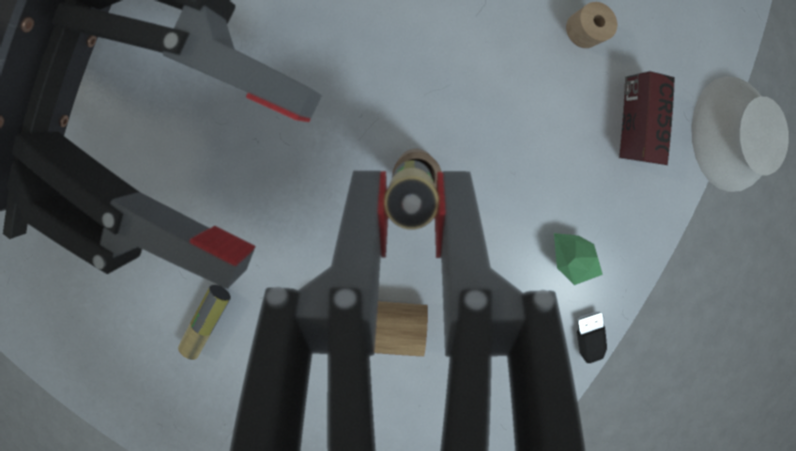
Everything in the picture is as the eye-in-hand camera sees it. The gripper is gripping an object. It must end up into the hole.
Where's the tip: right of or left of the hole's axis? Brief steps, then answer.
Tip at (411, 179), hole at (417, 176)
Gap along the axis ≈ 11.0 mm
Pushed straight in, it lands at (411, 176)
Its miss has a component of 5.2 px left
Scale that way ≈ 2.51 px/mm
Offset = 5.2 / 2.51 = 2.1 mm
Answer: left
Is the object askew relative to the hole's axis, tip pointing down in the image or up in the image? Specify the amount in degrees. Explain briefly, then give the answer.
Tip at (411, 179)
50 mm back along its center line: (411, 203)
If it were straight, that would be at (411, 198)
The difference has a component of 4.8 px down in the image
At about 3.81 px/mm, that's 4.8 / 3.81 = 1.3 mm
Its rear end leans asin(1.3 / 50) = 1° that way, so its tip points up in the image
Answer: up, 1 degree
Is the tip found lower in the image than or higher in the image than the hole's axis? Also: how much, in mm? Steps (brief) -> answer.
Tip at (411, 179), hole at (417, 176)
Gap along the axis ≈ 11.0 mm
Pushed straight in, it lands at (411, 176)
Its miss has a component of 0.1 px down in the image
Scale that way ≈ 2.49 px/mm
Offset = 0.1 / 2.49 = 0.0 mm
Answer: 0.0 mm
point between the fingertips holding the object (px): (411, 194)
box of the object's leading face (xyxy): [392, 160, 431, 198]
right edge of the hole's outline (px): (435, 176)
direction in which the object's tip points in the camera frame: [0.03, -0.23, 0.97]
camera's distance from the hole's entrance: 17.3 cm
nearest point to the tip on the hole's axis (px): (417, 179)
